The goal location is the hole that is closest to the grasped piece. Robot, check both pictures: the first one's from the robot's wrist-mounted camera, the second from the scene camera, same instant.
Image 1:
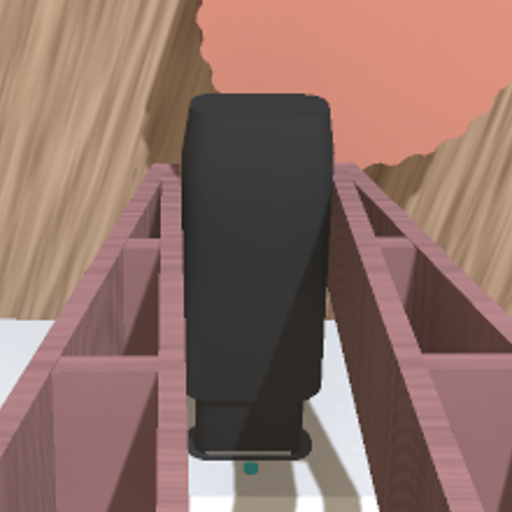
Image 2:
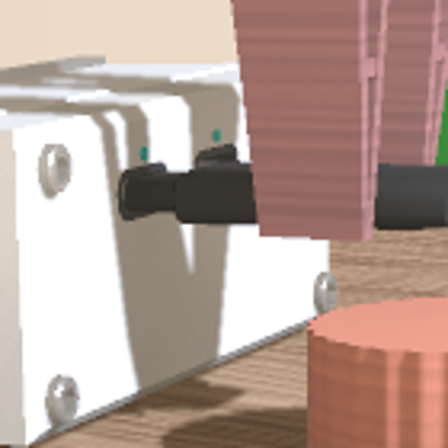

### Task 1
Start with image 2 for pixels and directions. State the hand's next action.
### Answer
It's lined up and straight, so guide it straight in.
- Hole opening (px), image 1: (247, 442)
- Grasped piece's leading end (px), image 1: (247, 440)
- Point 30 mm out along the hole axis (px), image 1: (255, 232)
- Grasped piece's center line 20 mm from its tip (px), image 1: (252, 304)
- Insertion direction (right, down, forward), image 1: [-0.01, 0.95, 0.31]
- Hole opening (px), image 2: (143, 191)
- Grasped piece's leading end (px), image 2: (144, 191)
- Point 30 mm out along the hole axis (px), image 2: (345, 195)
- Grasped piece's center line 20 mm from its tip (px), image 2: (277, 194)
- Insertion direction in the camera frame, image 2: [-0.85, -0.09, 0.52]
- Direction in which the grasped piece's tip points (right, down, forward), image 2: [-0.85, -0.09, 0.52]
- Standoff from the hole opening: 0.2 mm
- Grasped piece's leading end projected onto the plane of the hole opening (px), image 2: (143, 191)
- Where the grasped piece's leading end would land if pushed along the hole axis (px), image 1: (247, 441)
